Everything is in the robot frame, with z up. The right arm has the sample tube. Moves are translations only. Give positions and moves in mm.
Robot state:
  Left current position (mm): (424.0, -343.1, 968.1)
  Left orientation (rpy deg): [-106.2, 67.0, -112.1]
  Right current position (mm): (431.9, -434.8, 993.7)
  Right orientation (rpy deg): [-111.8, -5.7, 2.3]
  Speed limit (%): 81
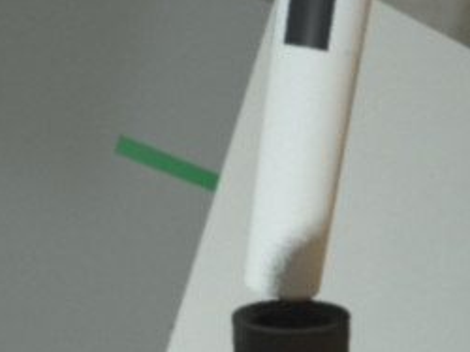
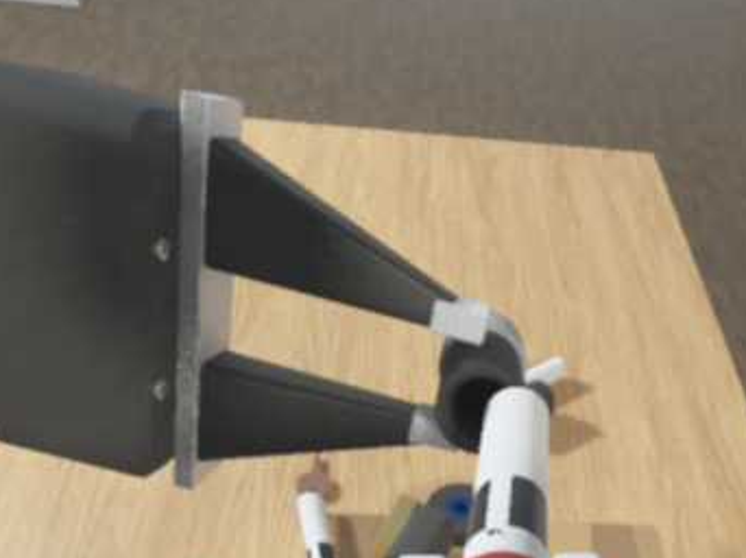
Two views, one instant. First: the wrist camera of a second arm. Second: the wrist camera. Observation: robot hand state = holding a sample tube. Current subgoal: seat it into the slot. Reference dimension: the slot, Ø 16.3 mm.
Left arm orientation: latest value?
[-106.2, 67.0, -112.1]

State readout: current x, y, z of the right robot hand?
(431.9, -434.8, 993.7)

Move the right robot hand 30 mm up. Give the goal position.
(431.9, -434.8, 1023.7)
